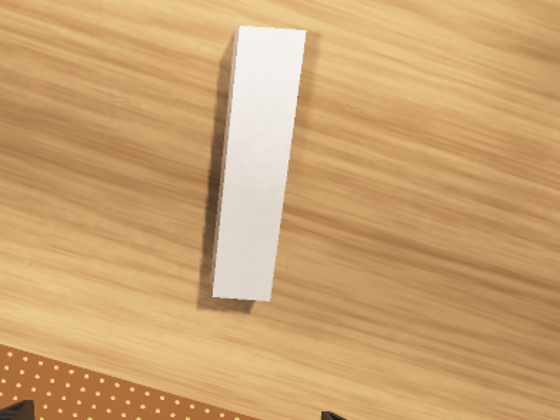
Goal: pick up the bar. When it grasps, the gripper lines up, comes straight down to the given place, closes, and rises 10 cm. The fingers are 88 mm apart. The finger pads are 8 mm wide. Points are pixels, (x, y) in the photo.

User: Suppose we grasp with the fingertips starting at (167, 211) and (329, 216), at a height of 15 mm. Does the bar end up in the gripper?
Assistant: Yes
